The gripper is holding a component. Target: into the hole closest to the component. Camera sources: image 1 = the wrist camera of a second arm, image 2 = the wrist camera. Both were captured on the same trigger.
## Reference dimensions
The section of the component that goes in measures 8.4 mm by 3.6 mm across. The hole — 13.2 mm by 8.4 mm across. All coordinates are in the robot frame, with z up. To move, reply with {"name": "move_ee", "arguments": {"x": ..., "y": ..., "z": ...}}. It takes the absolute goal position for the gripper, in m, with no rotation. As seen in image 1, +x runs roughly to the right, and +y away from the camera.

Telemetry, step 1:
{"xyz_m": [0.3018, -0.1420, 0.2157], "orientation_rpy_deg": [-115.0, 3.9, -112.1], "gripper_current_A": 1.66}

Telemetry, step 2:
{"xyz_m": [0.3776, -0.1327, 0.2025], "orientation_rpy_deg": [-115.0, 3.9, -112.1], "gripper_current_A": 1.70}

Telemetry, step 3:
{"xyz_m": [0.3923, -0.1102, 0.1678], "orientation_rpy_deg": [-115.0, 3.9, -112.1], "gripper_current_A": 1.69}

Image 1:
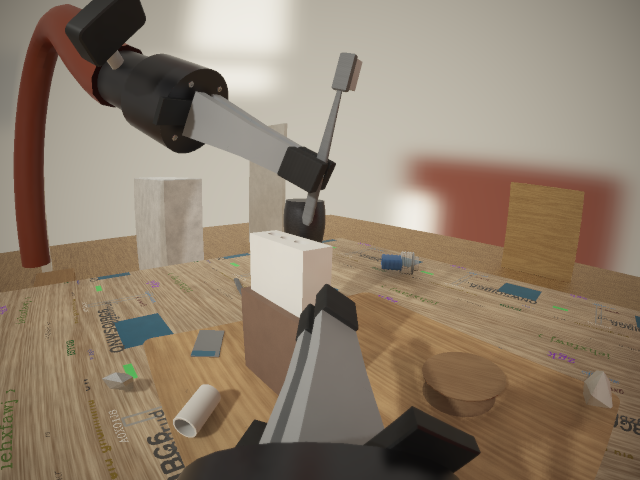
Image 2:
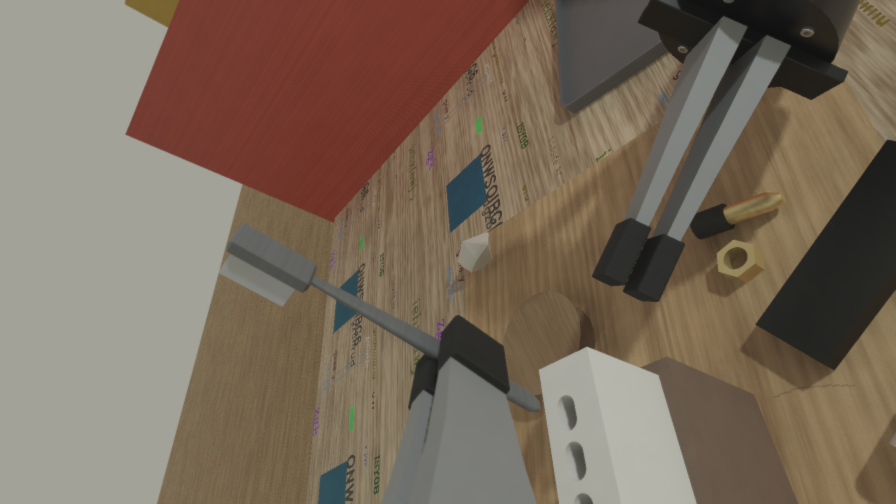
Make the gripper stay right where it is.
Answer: {"name": "move_ee", "arguments": {"x": 0.3923, "y": -0.1102, "z": 0.1678}}
